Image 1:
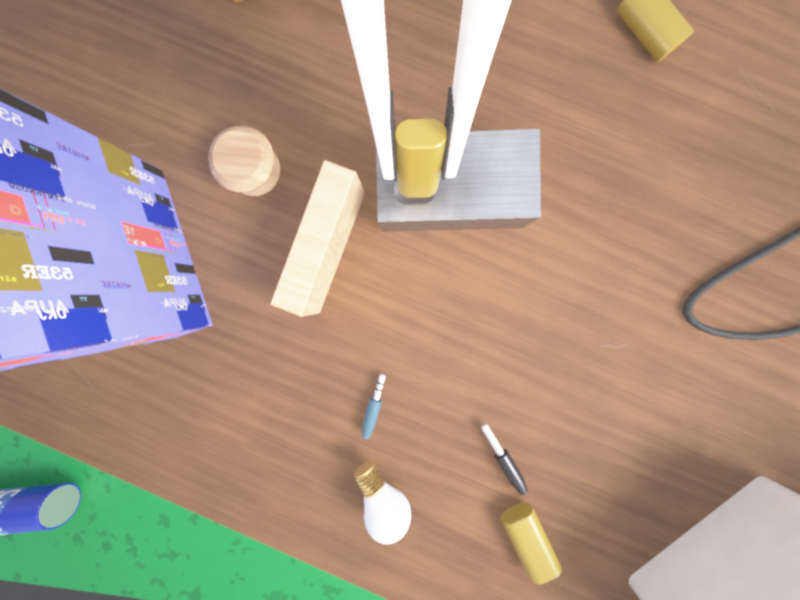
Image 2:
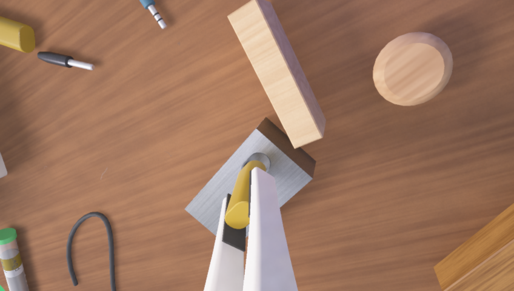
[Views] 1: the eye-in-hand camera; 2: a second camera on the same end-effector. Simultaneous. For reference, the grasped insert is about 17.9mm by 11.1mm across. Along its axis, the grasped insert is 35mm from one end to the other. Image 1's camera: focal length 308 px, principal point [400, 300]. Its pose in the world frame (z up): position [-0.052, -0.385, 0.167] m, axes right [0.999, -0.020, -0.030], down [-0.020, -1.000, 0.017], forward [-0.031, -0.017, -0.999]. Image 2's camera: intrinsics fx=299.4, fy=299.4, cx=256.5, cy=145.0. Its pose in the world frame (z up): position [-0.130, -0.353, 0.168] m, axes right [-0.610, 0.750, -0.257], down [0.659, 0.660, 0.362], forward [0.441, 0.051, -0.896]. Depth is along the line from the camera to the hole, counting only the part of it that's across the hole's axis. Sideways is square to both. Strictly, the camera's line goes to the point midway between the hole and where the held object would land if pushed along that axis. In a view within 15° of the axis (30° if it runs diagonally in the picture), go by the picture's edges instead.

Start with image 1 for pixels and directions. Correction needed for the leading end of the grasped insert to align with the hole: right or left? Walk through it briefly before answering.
Tip at [417, 186], hole at [414, 190]
Gap along the axis ≈ 5.3 mm
Pushed straight in, it lands at [417, 190]
Its miss has a component of 2.4 px right
Scale that way ≈ 2.15 px/mm
Offset = 2.4 / 2.15 = 1.1 mm
Answer: Left

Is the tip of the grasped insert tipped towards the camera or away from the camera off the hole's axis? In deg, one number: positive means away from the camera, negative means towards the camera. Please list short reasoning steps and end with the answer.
Tip at [417, 186]
30 mm back along its center line: [420, 141]
If it were straight, that would be at [419, 156]
The difference has a component of 15.3 px away from the camera
At about 2.87 px/mm, that's 15.3 / 2.87 = 5.3 mm
Its back end leans asin(5.3 / 30) = 10° that way, so its tip points towards the camera
Answer: -10

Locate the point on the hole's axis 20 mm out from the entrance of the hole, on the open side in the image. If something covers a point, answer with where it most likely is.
[415, 173]

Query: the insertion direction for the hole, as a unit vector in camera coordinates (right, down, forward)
[0.03, -0.02, 1.00]

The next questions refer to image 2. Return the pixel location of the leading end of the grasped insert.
[252, 172]

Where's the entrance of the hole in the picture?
[255, 167]

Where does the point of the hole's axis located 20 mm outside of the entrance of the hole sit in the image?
[245, 184]

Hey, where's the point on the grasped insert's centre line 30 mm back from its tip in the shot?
[242, 209]

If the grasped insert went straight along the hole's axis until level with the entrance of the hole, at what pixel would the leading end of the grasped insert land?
[254, 168]

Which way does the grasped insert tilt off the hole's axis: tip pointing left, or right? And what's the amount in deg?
Left, 10°

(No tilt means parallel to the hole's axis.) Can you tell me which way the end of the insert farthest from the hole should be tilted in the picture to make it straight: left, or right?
Left
